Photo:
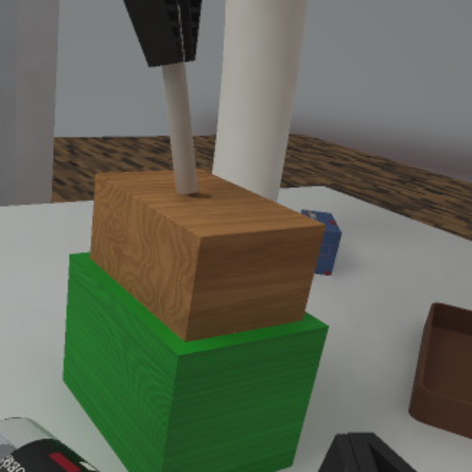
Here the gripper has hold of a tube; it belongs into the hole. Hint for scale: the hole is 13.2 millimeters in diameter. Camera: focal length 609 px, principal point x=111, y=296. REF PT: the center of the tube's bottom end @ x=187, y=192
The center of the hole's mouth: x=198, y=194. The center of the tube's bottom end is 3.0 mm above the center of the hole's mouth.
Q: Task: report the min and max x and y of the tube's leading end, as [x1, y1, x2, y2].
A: [177, 190, 197, 194]

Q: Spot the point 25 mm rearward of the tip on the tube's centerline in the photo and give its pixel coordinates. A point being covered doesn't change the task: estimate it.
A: x=182, y=144

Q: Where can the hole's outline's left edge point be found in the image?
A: x=186, y=193

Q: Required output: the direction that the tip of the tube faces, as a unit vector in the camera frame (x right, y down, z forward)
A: [0.15, 0.93, 0.33]

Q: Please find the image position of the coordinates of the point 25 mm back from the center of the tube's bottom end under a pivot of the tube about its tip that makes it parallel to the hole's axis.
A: x=193, y=144

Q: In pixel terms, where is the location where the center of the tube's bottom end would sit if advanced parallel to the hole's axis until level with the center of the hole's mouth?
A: x=186, y=197

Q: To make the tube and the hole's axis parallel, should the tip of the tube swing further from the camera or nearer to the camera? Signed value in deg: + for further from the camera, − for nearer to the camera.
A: 4

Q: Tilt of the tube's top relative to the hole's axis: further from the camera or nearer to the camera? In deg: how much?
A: 4 degrees further

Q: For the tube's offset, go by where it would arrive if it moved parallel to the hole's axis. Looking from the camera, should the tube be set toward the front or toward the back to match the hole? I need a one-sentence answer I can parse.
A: It should be set toward the back.

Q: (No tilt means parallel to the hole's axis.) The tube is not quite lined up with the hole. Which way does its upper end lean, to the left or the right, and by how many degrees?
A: To the left, 14°

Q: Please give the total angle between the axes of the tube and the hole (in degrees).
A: 14
